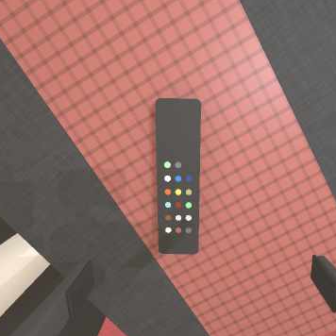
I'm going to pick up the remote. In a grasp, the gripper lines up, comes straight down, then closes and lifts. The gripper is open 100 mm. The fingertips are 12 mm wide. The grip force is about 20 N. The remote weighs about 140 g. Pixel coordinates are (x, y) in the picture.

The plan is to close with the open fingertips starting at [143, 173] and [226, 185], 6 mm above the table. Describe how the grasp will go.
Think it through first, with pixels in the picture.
Way in: clear.
The fingers overlap it by 14 mm from their tips.
Width at the pads: 50 mm
Once gripped, the pads press on it about 5° from head-on.
Weight: about 140 g
Center of mass: [179, 179], 0 mm horizontally from the middle of where it's gripped
The pads can hold that.
Answer: It's held firmly, and lifts cleanly.
